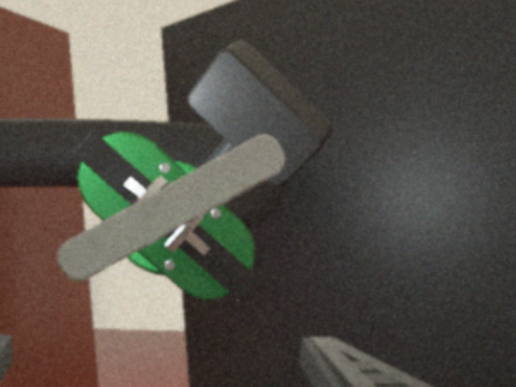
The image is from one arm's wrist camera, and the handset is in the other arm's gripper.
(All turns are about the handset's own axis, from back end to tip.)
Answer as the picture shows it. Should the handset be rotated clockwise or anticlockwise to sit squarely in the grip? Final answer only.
anticlockwise
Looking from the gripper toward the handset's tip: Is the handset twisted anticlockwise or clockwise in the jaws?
anticlockwise
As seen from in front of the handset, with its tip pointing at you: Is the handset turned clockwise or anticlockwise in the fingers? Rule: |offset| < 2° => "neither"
clockwise
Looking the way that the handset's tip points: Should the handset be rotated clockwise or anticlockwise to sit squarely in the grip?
clockwise
